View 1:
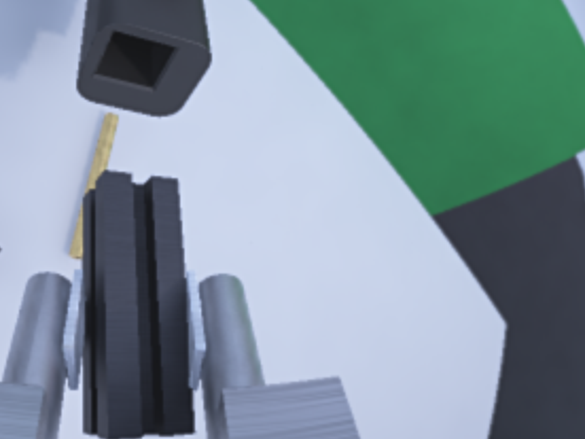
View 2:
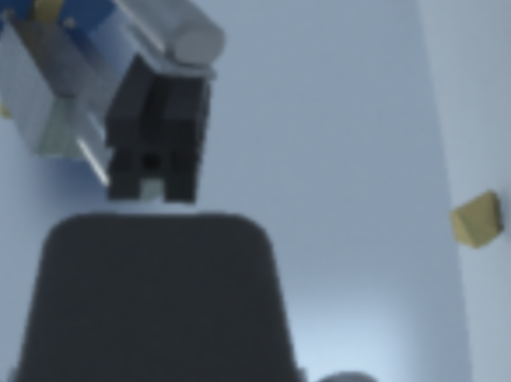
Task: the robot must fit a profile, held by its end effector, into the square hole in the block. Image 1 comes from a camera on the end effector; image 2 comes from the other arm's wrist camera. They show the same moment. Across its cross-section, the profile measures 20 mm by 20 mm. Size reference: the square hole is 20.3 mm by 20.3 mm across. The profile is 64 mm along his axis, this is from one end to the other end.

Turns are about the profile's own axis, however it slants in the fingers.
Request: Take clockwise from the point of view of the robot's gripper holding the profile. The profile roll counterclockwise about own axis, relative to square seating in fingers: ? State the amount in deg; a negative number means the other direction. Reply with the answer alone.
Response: -20.3
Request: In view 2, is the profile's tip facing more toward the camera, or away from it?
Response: toward
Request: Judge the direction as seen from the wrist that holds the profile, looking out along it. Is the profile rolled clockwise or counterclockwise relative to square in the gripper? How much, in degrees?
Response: clockwise, 20.3 degrees
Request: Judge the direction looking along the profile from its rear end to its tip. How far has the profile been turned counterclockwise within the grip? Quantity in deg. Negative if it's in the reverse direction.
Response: -20.3
